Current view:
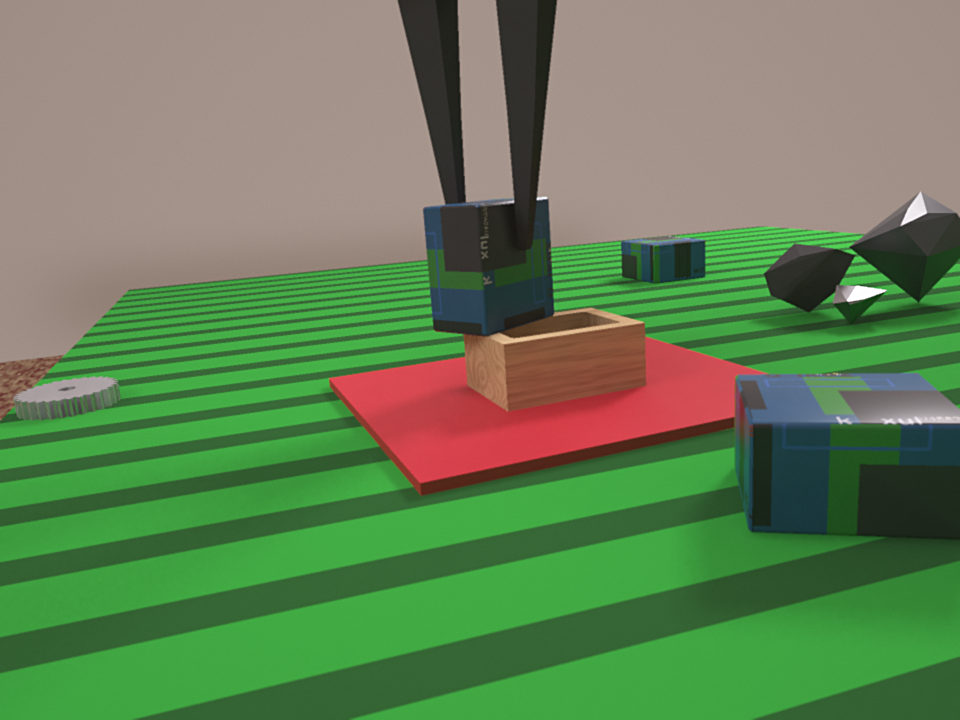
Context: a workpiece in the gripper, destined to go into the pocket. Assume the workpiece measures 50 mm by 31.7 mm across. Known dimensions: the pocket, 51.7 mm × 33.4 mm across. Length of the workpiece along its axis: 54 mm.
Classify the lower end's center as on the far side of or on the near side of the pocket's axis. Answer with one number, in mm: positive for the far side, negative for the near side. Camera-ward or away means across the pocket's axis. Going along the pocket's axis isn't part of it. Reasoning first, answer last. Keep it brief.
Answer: Lower end at (495,323), pocket at (551,324)
Gap along the axis ≈ 0.3 mm
Pushed straight in, it lands at (495,324)
Its miss has a component of 3.3 px to the far side
Scale that way ≈ 0.44 px/mm
Offset = 3.3 / 0.44 = 7.5 mm
=> 7.5
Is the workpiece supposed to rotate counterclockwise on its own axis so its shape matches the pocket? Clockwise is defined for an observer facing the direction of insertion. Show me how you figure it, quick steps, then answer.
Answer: Across its lower end, its midline runs from (470,321) to (522,325)
Matched to the pocket, that would run from (483,318) to (508,328)
So it's rolled about 29° counterclockwise
=> no
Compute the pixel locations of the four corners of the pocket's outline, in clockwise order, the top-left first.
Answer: (482,326), (584,311), (622,322), (512,338)
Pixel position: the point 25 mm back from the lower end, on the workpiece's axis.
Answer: (491,268)
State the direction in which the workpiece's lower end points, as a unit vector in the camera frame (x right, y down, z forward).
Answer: [0.07, 0.97, 0.23]
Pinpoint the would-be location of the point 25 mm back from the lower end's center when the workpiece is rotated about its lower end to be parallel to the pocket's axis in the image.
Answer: (491,268)
